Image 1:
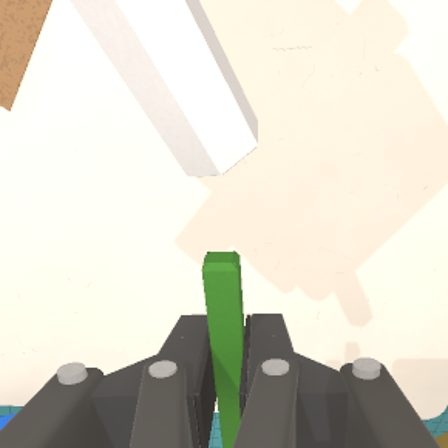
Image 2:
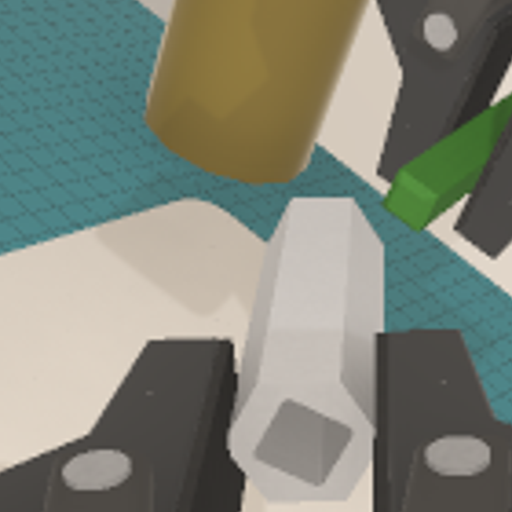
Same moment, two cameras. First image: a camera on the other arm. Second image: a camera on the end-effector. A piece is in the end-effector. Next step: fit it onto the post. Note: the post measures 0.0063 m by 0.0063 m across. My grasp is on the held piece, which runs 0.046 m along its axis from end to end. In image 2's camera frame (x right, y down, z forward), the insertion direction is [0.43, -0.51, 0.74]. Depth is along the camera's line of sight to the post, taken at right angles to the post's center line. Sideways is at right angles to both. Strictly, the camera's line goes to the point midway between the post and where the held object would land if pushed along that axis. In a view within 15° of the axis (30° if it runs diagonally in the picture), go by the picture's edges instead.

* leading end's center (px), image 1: (223, 150)
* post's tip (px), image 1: (220, 256)
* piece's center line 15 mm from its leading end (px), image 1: (167, 52)
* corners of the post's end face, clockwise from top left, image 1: (207, 250), (236, 250), (234, 263), (204, 264)
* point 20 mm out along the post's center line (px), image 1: (209, 134)
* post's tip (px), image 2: (405, 204)
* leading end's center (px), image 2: (324, 245)
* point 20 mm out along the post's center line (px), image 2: (327, 261)
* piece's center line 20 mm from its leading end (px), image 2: (317, 316)
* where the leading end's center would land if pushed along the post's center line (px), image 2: (393, 195)
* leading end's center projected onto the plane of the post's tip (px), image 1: (231, 256)

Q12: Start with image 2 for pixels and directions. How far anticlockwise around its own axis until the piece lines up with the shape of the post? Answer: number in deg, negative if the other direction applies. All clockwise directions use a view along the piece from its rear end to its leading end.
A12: 2

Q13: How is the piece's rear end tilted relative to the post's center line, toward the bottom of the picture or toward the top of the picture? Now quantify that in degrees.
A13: 16° down

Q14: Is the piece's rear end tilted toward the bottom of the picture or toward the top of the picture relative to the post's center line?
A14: down

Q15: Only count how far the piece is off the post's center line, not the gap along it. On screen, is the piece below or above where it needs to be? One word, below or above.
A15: above

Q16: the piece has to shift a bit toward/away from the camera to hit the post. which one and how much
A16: toward, 1 mm

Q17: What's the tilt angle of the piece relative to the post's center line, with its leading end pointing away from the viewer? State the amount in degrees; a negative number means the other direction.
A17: 23
